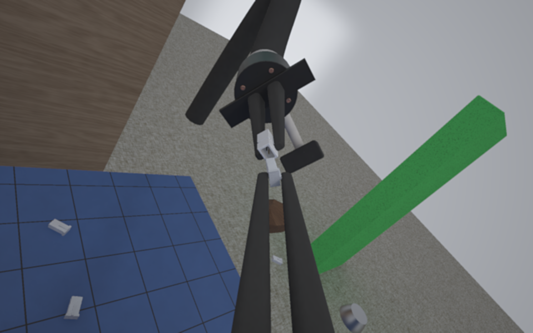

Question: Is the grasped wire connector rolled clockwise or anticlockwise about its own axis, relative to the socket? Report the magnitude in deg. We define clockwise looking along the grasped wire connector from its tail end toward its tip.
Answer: clockwise, 25 deg
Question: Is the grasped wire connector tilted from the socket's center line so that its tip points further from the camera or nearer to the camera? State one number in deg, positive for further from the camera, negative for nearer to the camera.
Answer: 3
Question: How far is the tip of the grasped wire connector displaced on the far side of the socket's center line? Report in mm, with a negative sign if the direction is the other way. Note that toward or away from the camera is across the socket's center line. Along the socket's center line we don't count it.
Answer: 1.3
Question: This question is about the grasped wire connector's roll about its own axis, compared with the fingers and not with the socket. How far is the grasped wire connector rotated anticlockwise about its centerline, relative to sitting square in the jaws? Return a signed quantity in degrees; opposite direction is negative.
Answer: 7
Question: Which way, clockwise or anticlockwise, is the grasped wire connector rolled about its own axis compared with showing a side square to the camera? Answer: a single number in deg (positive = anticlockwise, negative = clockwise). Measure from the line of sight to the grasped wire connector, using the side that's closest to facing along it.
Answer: -8
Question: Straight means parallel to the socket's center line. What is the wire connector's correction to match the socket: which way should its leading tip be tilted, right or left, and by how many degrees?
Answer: Right, 6 degrees
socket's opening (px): [267, 153]
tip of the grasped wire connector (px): [270, 164]
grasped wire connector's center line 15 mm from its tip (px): [273, 176]
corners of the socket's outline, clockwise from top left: [260, 150], [268, 145], [275, 156], [267, 160]
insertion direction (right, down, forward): [-0.02, -0.53, 0.85]
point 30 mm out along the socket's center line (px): [269, 179]
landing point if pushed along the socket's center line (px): [269, 154]
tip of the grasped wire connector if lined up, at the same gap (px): [268, 162]
